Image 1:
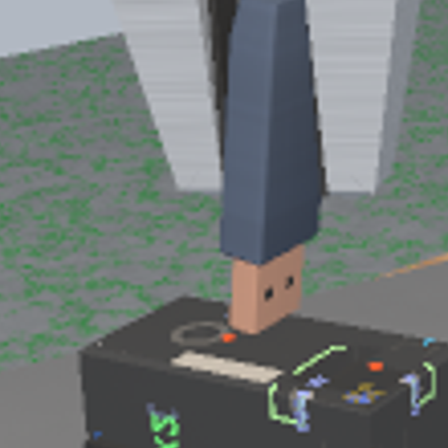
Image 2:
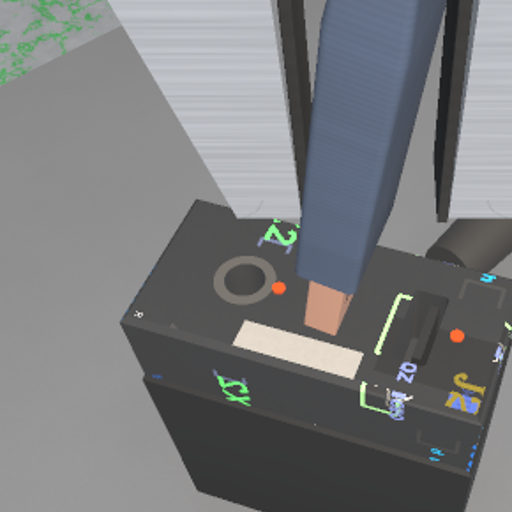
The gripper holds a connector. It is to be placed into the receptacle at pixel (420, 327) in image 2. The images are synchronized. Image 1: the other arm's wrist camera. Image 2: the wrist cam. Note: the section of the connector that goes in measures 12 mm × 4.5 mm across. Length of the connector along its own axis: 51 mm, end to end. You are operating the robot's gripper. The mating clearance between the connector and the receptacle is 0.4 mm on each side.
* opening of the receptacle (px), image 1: [344, 361]
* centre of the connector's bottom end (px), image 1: [265, 317]
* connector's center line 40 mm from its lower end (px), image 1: [280, 64]
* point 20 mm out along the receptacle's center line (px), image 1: [335, 233]
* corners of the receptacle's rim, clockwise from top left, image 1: [305, 374], [353, 343], [382, 349], [335, 380]
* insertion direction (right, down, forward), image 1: [0.07, 0.98, 0.21]
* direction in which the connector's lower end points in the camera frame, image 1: [-0.07, 0.95, 0.30]
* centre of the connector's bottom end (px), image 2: [334, 296]
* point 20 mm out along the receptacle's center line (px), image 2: [428, 227]
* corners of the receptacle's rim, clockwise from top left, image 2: [415, 289], [450, 298], [424, 367], [388, 357]
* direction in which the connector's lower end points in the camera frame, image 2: [-0.16, 0.43, 0.89]
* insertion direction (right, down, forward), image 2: [0.00, 0.49, 0.87]
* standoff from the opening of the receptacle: 0.0063 m
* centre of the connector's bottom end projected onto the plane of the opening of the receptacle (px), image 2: [336, 324]
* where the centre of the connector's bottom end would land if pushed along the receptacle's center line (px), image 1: [268, 357]
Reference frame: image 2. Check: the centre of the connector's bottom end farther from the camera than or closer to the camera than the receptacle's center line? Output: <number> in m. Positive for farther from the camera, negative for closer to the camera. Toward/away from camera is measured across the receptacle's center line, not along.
0.0003
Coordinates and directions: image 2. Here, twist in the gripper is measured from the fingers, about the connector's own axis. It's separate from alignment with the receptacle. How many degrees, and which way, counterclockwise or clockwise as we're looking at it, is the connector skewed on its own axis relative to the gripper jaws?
18.7 degrees clockwise
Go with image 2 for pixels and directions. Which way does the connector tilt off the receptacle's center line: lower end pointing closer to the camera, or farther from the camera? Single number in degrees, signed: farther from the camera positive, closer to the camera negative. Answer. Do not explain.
3.5
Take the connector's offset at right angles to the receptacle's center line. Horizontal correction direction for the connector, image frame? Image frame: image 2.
right
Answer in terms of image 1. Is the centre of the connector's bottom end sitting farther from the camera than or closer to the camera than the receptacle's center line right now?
farther
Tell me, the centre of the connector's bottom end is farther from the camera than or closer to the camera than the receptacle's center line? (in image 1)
farther
